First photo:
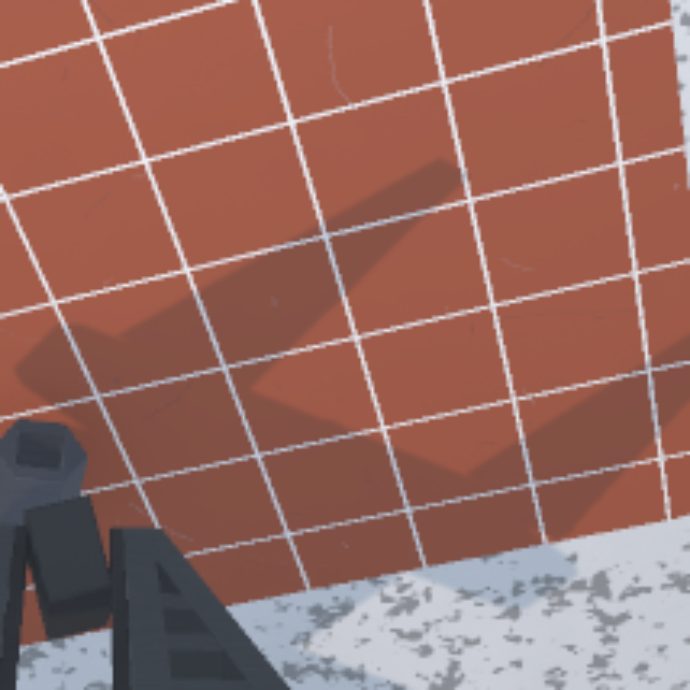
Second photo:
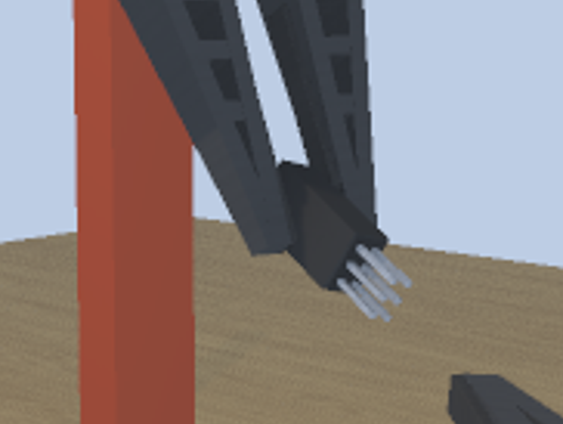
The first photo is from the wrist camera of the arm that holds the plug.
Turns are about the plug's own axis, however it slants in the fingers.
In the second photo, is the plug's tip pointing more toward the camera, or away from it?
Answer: toward

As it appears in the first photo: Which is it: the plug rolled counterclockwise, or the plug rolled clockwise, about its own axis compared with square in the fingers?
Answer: counterclockwise

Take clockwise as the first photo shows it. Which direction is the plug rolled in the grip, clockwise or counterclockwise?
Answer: counterclockwise
